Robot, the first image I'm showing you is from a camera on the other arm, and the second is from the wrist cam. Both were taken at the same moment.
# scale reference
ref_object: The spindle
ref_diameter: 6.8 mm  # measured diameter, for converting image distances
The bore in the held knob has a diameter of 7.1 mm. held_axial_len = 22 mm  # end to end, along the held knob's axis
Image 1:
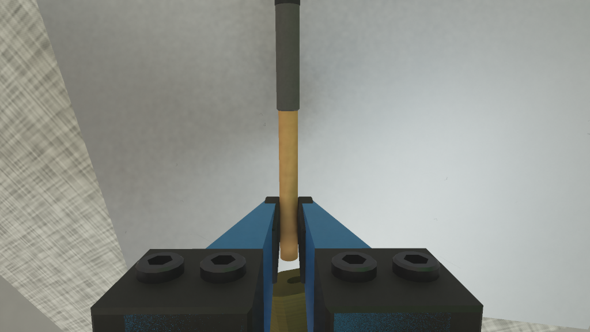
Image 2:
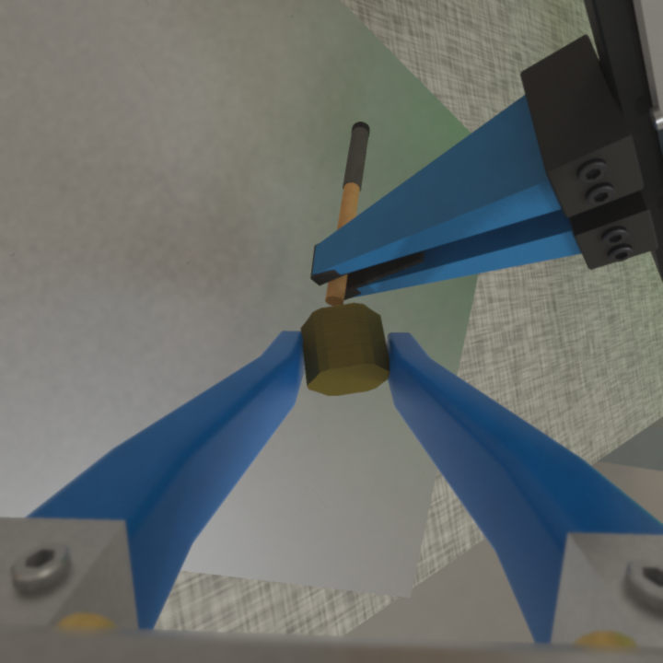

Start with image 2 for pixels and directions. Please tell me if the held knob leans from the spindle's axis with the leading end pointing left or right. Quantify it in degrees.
15° left
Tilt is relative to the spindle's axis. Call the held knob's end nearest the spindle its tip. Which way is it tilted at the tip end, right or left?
left
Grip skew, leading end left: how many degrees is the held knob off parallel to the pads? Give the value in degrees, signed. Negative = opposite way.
+9
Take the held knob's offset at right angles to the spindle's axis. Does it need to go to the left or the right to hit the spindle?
left
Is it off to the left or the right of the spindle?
right
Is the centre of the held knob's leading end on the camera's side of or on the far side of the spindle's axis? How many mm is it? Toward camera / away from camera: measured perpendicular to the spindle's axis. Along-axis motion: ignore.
0.3 mm to the far side
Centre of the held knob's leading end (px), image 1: [295, 279]
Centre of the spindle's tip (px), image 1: [289, 257]
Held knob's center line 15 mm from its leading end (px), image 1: [302, 317]
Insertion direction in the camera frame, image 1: [0.00, -0.97, -0.23]
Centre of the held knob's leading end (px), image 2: [340, 323]
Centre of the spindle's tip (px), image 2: [334, 301]
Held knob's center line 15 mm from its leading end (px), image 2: [346, 361]
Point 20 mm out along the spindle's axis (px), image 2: [326, 350]
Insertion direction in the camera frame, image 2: [0.13, -0.88, 0.46]
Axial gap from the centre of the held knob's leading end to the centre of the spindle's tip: 8.5 mm
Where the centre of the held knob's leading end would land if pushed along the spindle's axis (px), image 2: [343, 303]
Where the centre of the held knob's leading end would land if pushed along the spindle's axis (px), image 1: [295, 259]
